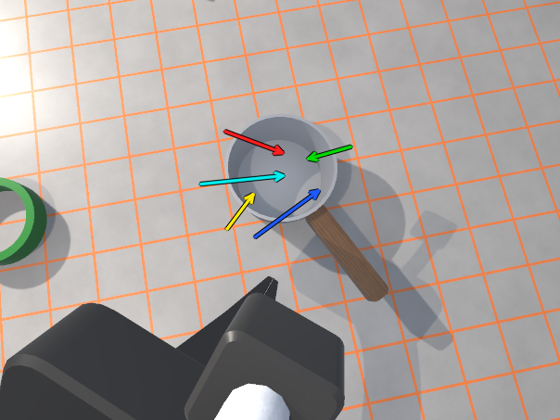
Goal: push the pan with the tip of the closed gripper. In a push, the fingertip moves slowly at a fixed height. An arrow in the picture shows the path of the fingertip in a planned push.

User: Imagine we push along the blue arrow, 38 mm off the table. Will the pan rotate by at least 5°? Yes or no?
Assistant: Yes
